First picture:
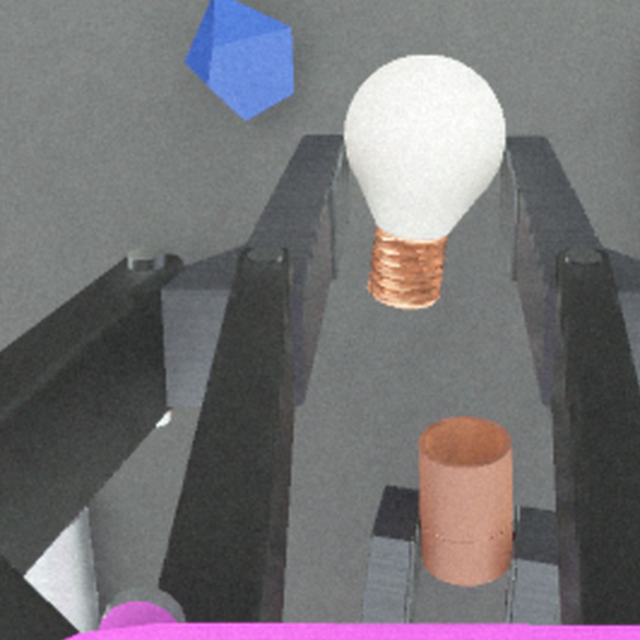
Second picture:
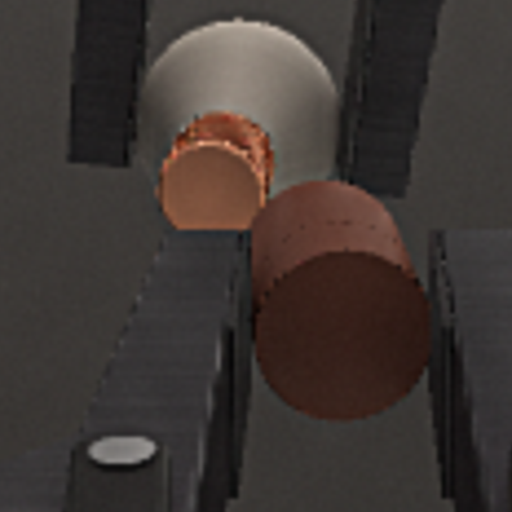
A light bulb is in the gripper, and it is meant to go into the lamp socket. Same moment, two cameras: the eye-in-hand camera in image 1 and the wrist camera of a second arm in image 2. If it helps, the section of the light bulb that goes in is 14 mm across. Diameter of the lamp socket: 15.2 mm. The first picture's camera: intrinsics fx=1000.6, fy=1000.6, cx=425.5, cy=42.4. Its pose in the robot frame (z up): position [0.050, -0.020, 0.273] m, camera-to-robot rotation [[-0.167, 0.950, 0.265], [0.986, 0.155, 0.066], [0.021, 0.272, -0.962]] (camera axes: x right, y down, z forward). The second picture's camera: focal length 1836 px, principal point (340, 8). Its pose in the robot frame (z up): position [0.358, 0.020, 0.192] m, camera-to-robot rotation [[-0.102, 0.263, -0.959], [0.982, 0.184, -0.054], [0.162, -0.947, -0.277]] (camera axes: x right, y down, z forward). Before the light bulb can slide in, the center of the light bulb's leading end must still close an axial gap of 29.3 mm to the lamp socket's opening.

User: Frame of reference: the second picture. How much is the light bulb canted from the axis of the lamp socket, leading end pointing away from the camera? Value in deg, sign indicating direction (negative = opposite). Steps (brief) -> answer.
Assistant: Leading end at (210, 194)
30 mm back along its center line: (237, 126)
If it were straight, that would be at (203, 134)
The difference has a component of 1.1 px toward the camera
At about 6.85 px/mm, that's 1.1 / 6.85 = 0.2 mm
Its tail end leans asin(0.2 / 30) = 0° that way
Final answer: 0

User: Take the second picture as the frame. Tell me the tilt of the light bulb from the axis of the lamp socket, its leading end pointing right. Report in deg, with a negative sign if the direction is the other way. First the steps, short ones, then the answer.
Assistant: Leading end at (210, 194)
30 mm back along its center line: (237, 126)
If it were straight, that would be at (203, 134)
The difference has a component of 34.9 px right
At about 7.09 px/mm, that's 34.9 / 7.09 = 4.9 mm
Its tail end leans asin(4.9 / 30) = 9° that way, so its leading end points left
Final answer: -9

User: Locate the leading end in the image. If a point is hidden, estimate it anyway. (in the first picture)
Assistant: (403, 292)

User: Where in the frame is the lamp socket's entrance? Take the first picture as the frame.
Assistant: (464, 441)

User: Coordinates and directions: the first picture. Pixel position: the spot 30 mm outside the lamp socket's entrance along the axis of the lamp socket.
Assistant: (462, 292)

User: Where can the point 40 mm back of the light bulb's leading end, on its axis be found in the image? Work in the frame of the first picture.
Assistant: (431, 89)

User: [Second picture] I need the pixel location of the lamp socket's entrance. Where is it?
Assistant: (321, 258)

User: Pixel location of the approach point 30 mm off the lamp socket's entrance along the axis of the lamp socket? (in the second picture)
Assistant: (299, 182)

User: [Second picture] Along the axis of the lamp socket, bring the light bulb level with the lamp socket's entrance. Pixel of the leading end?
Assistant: (219, 269)

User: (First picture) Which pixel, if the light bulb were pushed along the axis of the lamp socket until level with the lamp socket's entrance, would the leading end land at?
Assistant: (407, 435)
